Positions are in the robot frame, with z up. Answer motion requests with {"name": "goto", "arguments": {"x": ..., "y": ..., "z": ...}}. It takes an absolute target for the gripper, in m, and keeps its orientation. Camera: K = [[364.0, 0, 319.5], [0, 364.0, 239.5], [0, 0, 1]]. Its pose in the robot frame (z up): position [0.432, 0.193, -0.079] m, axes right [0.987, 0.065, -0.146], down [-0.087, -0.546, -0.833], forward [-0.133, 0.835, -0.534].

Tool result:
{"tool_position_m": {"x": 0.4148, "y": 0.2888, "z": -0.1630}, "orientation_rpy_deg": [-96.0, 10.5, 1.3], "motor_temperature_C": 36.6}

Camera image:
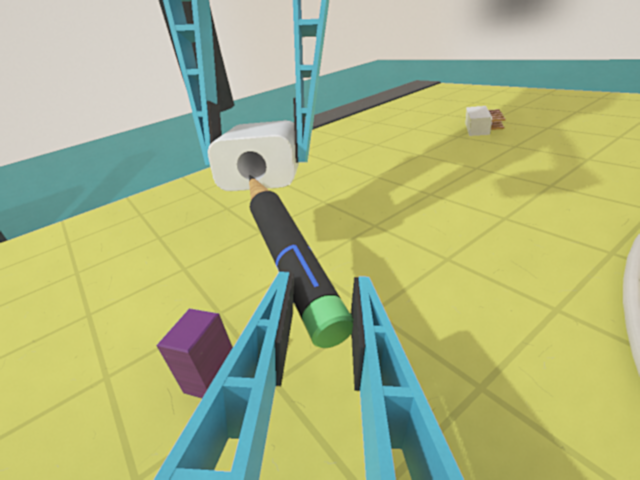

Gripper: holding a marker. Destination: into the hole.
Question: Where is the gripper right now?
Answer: {"x": 0.4148, "y": 0.2888, "z": -0.1630}
